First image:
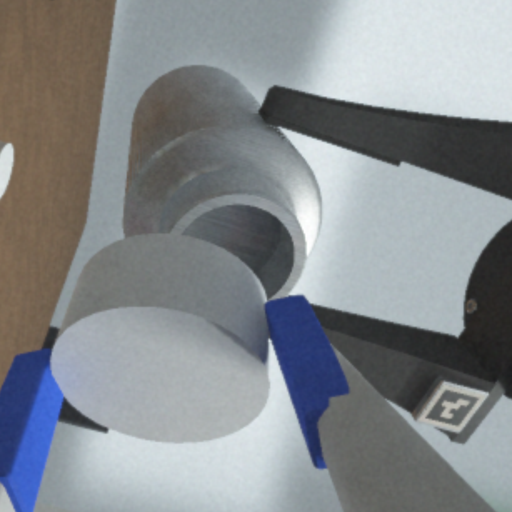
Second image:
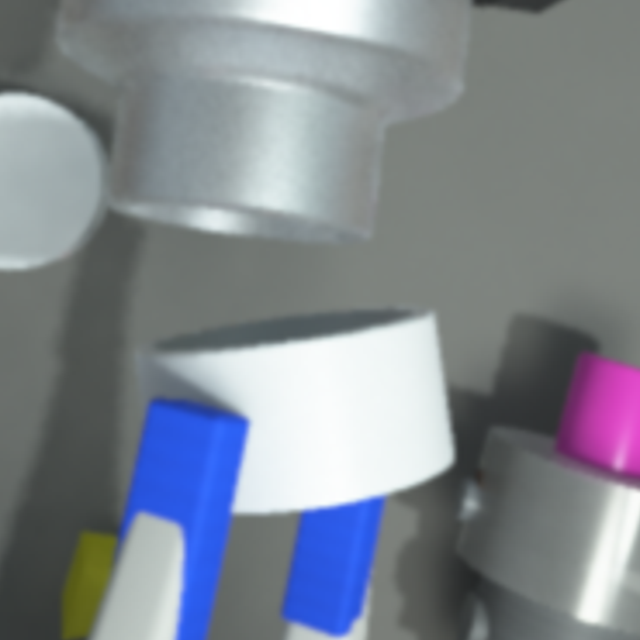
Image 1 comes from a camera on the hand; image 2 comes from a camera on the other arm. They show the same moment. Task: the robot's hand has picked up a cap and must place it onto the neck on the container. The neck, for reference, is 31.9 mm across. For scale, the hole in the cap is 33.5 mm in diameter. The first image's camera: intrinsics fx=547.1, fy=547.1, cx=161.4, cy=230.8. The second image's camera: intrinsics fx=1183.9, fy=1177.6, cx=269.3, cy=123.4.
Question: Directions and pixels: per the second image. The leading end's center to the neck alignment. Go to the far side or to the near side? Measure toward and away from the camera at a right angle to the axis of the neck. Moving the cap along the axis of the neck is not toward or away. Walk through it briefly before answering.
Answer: The second image: leading end at [284, 328], neck at [237, 224]
The first image: leading end at [170, 306], neck at [233, 260]
Let g be the gap along the axis, d the offset away from the second image's camera, and s the offset to the right in the second image
s ≈ 7.3 mm
In the second image it looks 12.4 mm out along the axis: 1.0 g + 0.09 d = 12.4
In the first image it looks -14.6 mm across the axis (right is positive): -0.86 d - 0.52 s = -14.6
Solving: g = 11.3 mm, d = 12.6 mm
Final answer: Near side

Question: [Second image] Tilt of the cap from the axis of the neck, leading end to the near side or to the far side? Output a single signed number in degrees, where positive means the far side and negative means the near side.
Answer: -6
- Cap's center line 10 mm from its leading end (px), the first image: [164, 346]
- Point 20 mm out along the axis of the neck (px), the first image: [249, 313]
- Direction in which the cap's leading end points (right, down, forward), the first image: [0.13, -0.62, 0.77]
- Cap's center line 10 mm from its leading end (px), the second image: [294, 406]
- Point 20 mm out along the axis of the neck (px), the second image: [214, 394]
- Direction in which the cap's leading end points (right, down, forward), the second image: [-0.13, -0.99, 0.08]
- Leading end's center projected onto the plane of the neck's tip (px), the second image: [295, 240]
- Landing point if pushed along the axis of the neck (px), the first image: [168, 277]

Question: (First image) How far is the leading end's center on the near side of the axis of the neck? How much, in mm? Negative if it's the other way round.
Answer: -1.5

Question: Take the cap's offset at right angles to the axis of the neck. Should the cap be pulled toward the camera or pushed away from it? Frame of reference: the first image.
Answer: pulled
